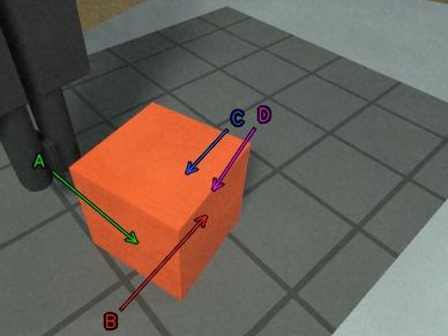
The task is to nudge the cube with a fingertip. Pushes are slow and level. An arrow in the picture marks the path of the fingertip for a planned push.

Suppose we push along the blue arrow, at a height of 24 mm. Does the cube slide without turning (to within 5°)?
Yes.
